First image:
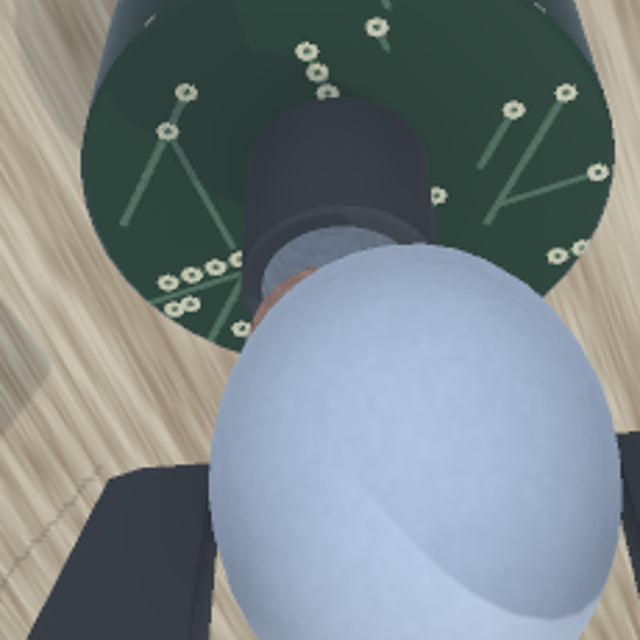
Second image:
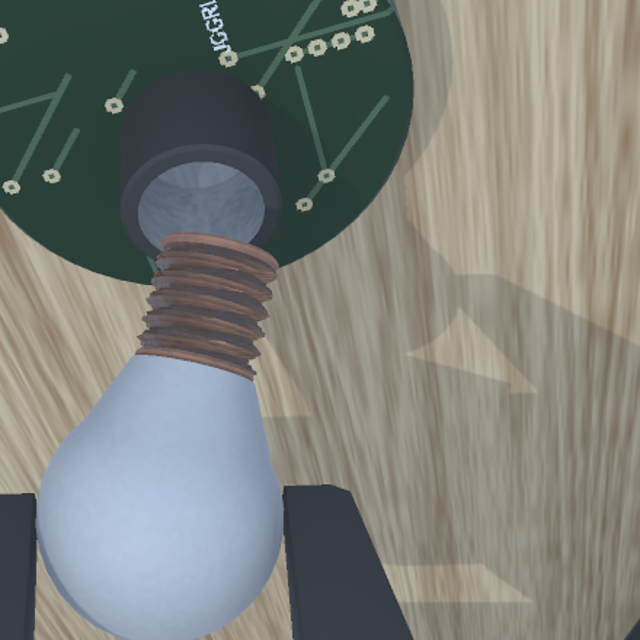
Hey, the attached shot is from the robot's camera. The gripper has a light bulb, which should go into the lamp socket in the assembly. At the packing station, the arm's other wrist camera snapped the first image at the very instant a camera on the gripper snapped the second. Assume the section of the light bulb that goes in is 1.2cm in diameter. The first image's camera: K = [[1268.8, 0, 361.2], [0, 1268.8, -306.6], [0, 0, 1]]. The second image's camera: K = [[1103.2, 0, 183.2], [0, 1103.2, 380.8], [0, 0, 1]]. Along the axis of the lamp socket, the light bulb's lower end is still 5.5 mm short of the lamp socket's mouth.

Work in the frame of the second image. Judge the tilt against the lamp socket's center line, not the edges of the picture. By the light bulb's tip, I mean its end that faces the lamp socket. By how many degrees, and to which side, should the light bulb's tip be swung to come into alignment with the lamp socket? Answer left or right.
16 degrees, left
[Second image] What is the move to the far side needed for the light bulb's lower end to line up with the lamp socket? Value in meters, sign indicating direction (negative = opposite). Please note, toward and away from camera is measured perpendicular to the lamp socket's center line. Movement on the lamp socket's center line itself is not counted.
0.000
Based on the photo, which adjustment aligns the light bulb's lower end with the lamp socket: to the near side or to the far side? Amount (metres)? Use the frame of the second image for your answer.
0.000 m
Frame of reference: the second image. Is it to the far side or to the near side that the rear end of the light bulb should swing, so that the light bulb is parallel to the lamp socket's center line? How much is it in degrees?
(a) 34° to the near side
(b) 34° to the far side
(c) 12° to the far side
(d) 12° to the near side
a
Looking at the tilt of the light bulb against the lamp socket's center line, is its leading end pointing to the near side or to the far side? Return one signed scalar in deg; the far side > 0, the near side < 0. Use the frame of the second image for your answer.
-34
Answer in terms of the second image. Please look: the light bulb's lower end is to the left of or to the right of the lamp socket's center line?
Right
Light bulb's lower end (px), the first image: (320, 347)
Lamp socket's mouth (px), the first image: (340, 287)
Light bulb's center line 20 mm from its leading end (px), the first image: (387, 431)
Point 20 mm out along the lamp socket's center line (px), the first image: (347, 534)
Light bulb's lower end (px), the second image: (220, 250)
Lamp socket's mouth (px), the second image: (201, 213)
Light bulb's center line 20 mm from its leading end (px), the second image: (174, 454)
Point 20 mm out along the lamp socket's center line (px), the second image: (210, 361)
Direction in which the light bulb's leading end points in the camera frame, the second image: [0.22, -0.97, 0.12]
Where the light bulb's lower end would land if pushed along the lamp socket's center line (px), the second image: (217, 213)
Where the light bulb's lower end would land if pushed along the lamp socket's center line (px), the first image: (320, 288)
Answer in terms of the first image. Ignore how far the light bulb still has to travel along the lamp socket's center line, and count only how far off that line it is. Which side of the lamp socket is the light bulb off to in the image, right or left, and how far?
Left, 2 mm
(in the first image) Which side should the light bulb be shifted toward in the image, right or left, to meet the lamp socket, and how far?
Right, 2 mm
